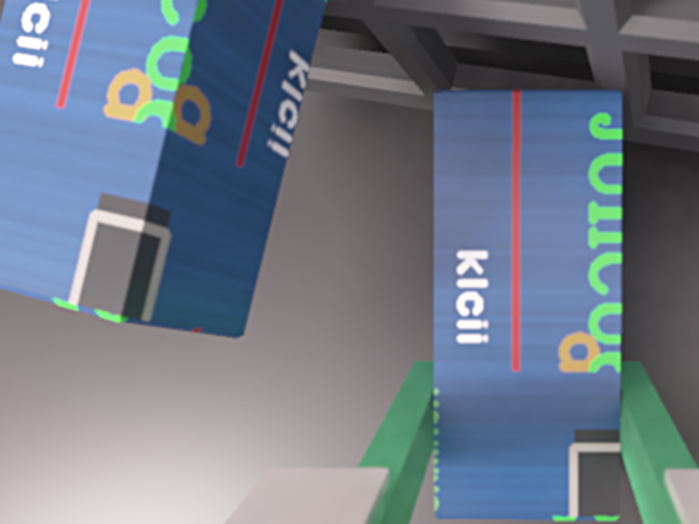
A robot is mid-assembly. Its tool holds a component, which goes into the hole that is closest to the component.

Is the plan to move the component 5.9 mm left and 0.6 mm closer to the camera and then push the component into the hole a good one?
No. Swing the component's rear end 14.0 degrees left, pivoting on its leading end. Turn it 13.8 degrees counterclockwise, as seen from its rear end. Then make that move, and slide it straight in.
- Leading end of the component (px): (527, 114)
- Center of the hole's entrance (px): (507, 76)
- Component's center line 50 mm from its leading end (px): (527, 359)
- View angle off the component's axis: 69.5 degrees
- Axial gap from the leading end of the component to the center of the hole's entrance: 6.0 mm
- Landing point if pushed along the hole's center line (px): (534, 86)
